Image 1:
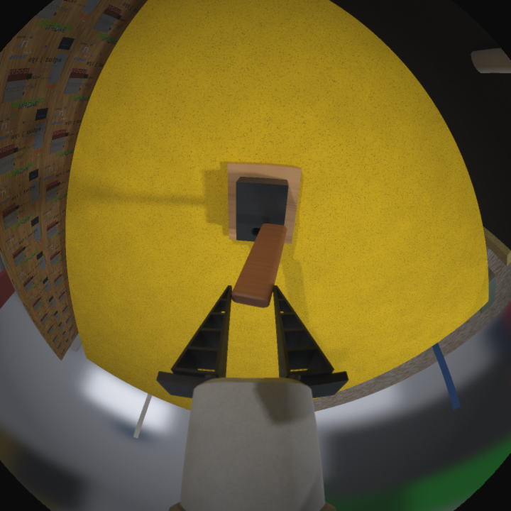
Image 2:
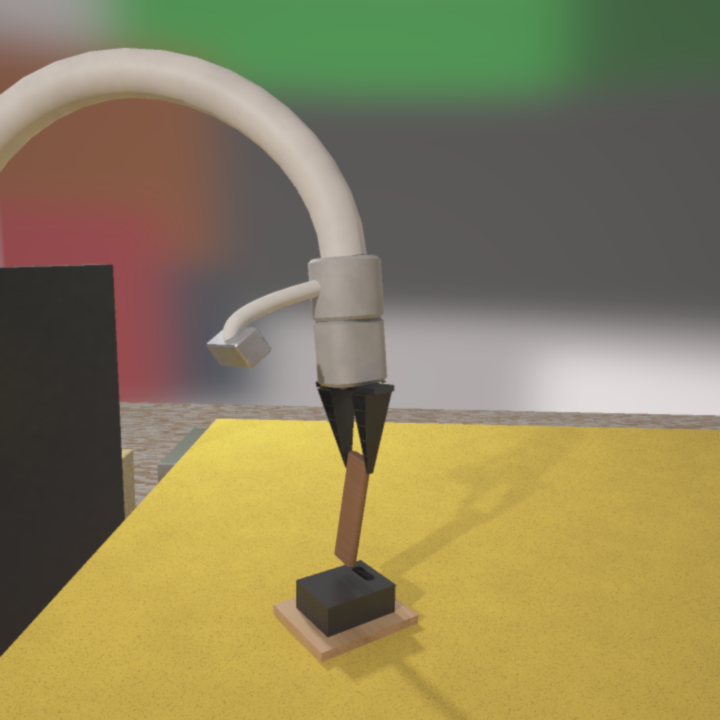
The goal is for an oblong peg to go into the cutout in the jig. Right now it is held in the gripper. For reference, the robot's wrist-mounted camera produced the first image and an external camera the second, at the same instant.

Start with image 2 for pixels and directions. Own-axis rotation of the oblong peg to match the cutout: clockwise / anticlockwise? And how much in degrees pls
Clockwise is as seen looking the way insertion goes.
2° clockwise
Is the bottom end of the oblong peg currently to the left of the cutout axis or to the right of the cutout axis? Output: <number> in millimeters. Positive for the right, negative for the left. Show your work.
Tip at (344, 560), cutout at (363, 573)
Gap along the axis ≈ 12.2 mm
Pushed straight in, it lands at (344, 571)
Its miss has a component of 18.9 px to the left
Scale that way ≈ 1.03 px/mm
Offset = 18.9 / 1.03 = 18.3 mm
=> -18.3
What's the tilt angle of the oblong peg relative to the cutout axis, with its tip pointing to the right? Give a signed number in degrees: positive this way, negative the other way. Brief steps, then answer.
Tip at (344, 560)
50 mm back along its center line: (351, 513)
If it were straight, that would be at (345, 511)
The difference has a component of 6.1 px to the right
At about 1.05 px/mm, that's 6.1 / 1.05 = 5.8 mm
Its tail end leans asin(5.8 / 50) = 7° that way, so its tip points to the left
=> -7
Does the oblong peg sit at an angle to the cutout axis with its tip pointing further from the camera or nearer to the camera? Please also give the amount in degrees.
5° further
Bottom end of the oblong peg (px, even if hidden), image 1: (274, 228)
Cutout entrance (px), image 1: (263, 232)
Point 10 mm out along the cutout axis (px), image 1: (262, 236)
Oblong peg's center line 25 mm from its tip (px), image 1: (270, 239)
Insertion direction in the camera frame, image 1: [0.11, -0.57, 0.82]
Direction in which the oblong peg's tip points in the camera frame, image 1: [0.25, -0.58, 0.77]
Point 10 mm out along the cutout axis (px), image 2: (363, 563)
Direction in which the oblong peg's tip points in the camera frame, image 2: [-0.14, 0.96, 0.26]
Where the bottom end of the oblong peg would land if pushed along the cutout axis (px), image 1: (274, 223)
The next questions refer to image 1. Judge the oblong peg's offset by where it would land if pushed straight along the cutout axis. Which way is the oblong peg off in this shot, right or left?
It's off to the right.
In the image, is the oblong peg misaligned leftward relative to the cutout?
No
